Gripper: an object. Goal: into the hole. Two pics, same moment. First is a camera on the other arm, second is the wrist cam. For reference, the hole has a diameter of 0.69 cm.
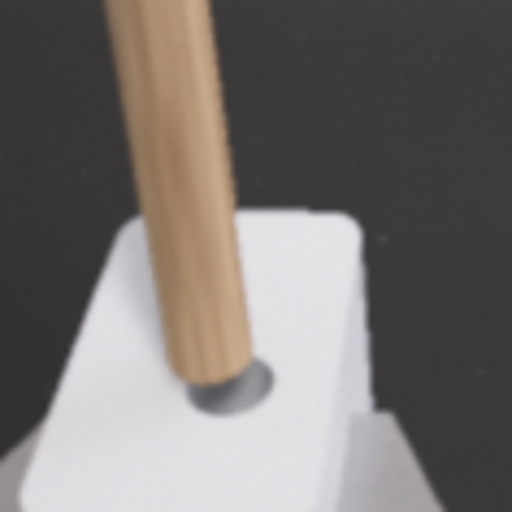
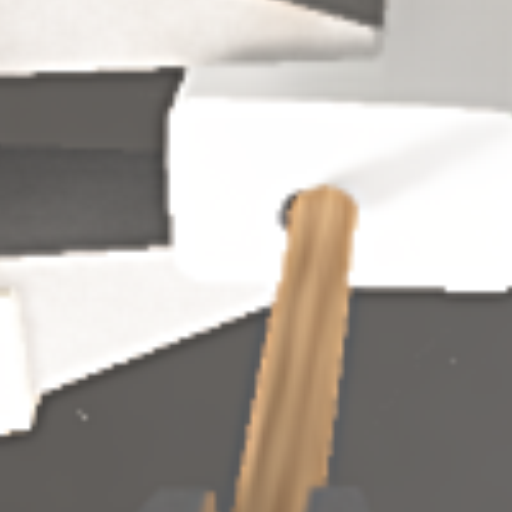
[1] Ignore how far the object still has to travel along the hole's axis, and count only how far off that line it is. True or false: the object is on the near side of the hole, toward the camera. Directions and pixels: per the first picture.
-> False

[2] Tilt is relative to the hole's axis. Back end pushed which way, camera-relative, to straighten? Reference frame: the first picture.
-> Toward the camera.

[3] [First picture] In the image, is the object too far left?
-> Yes

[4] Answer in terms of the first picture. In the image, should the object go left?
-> No

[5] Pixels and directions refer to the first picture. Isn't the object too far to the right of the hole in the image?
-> No
